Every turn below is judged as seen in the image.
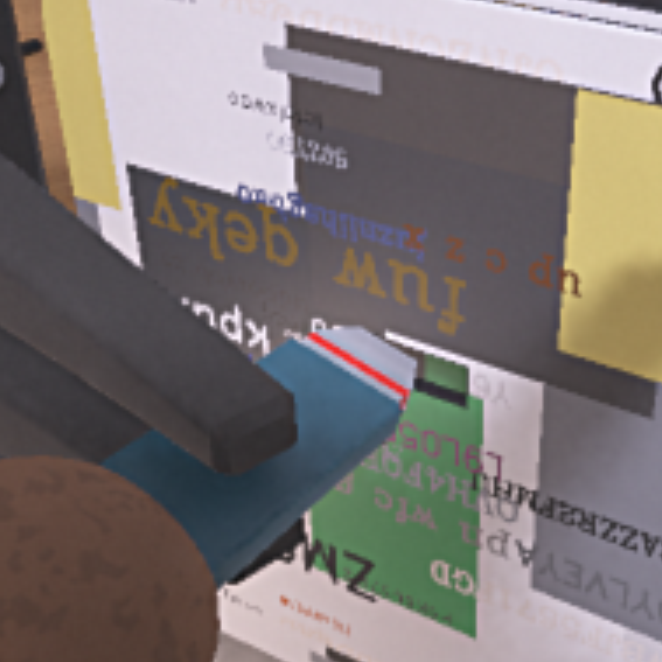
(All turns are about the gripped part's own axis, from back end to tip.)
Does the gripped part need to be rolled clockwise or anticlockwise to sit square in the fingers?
Anticlockwise

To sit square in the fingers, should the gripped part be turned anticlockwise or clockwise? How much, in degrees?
Anticlockwise, 16°
